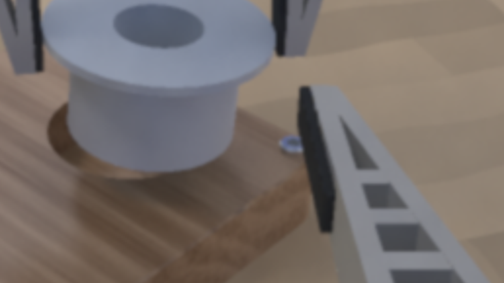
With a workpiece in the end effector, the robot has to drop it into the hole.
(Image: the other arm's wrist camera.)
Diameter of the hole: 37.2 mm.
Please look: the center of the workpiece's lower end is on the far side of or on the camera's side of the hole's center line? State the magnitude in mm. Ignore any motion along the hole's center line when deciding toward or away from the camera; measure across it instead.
Camera's side, 10.9 mm
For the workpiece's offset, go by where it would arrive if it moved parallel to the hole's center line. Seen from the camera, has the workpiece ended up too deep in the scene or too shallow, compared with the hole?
Too shallow
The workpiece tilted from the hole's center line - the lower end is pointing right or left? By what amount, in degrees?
Left, 2.9°
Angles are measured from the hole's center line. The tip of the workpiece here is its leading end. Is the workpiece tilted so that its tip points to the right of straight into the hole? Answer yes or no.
no
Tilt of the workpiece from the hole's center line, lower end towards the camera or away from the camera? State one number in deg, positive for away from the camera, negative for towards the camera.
-0.4
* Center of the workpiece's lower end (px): (150, 122)
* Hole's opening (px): (128, 129)
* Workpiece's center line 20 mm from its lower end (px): (157, 41)
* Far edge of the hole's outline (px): (129, 86)
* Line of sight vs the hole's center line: 55.8°
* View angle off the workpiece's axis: 56.7°
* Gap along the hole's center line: 9.4 mm
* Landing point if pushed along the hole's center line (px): (149, 158)
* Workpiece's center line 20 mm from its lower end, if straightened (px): (152, 41)
